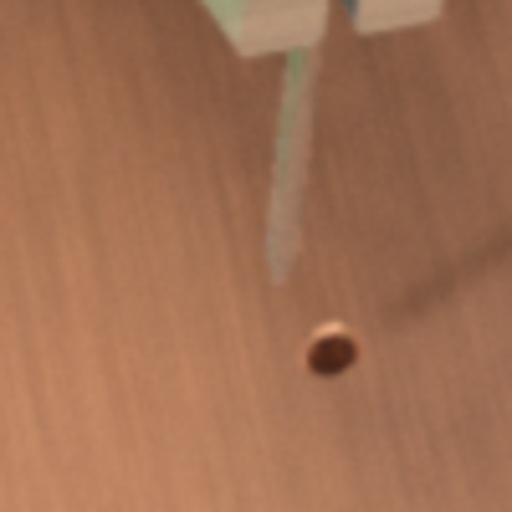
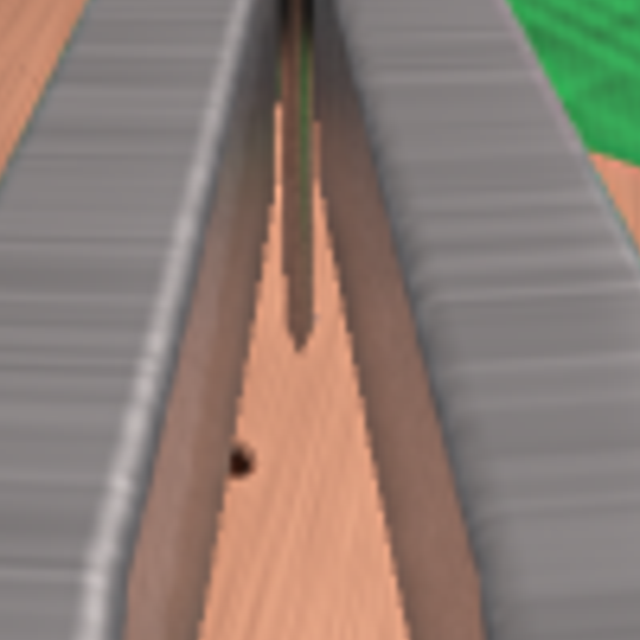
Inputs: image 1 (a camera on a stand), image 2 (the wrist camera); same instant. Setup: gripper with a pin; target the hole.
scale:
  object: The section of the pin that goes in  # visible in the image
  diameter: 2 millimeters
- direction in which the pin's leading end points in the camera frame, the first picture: [-0.11, 0.75, 0.65]
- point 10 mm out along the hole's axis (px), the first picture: (290, 258)
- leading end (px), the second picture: (300, 354)
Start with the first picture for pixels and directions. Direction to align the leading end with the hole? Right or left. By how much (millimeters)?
right, 1 mm
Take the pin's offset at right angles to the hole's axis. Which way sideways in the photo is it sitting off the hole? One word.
left
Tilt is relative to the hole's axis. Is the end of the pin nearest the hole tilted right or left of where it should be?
left
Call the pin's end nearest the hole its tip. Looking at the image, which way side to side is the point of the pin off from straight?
Left
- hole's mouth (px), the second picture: (228, 456)
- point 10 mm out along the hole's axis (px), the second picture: (278, 362)
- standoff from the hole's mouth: 10 mm
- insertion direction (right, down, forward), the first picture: [0.21, 0.63, 0.75]
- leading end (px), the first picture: (277, 287)
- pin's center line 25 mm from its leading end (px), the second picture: (296, 63)
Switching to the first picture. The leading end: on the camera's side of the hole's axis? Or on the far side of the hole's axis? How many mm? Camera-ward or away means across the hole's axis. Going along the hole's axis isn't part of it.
camera's side, 2 mm
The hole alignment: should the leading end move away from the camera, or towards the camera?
away
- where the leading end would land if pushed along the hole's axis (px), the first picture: (315, 378)
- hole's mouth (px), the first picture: (329, 350)
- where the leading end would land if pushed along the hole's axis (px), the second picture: (250, 446)
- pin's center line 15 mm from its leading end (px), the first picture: (297, 112)
